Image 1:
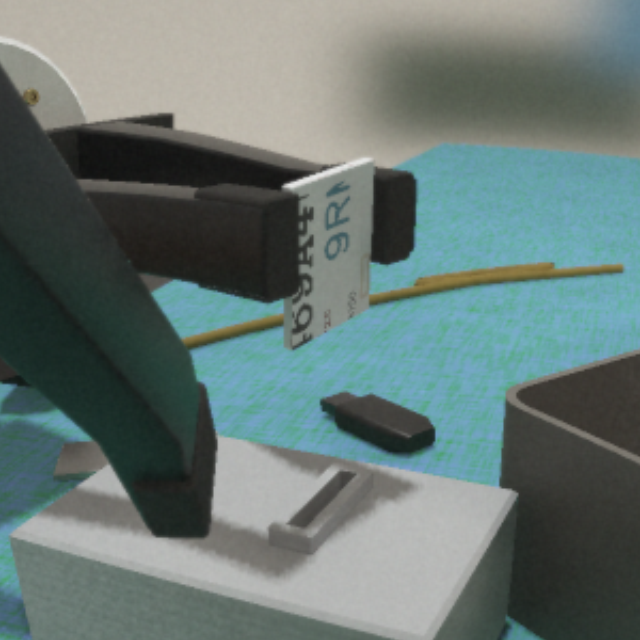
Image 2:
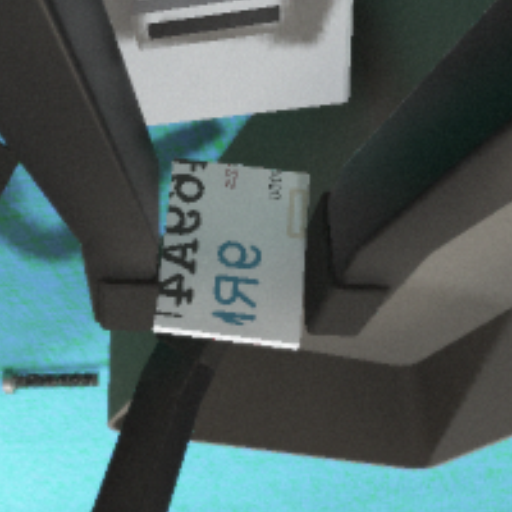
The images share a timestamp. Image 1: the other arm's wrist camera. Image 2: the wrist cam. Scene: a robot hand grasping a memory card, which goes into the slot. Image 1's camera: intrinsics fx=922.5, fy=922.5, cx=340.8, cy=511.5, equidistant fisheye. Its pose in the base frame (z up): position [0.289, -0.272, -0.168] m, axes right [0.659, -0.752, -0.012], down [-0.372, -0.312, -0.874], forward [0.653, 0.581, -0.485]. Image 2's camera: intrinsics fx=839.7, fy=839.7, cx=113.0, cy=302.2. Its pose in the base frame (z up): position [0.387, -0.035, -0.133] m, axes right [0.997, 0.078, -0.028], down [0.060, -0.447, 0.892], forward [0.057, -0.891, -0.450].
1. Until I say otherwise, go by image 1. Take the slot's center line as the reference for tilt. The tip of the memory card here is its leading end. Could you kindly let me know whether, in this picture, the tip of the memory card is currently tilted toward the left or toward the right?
The tip is tilted toward the left.
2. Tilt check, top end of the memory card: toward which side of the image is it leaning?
Right
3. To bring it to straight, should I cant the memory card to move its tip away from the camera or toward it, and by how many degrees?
Tip toward the camera, 9°
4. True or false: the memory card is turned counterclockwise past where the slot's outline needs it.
False
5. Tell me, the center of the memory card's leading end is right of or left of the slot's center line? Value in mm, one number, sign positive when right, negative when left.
1.7
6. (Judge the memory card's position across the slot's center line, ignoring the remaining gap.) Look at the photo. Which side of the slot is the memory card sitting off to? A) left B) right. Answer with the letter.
B
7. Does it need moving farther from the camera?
No.
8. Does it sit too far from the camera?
Yes.
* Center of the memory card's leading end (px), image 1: (328, 328)
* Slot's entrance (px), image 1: (323, 497)
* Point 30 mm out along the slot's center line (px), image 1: (320, 361)
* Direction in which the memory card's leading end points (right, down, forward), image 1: [-0.02, 0.79, 0.61]
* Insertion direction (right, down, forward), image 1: [0.01, 0.87, 0.49]
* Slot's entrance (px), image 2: (213, 22)
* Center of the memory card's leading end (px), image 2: (240, 168)
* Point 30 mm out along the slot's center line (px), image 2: (217, 145)
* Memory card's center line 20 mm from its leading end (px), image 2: (231, 271)
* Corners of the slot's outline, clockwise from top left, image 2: (146, 24), (279, 5), (280, 21), (149, 39)
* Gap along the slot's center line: 35.6 mm
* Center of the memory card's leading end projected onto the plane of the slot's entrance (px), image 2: (233, 19)
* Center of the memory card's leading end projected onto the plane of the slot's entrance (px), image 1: (331, 489)
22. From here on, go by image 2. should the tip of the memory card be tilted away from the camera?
yes
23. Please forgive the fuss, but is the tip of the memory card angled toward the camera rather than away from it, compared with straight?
Yes
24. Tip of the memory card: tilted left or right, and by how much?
Right by 7°
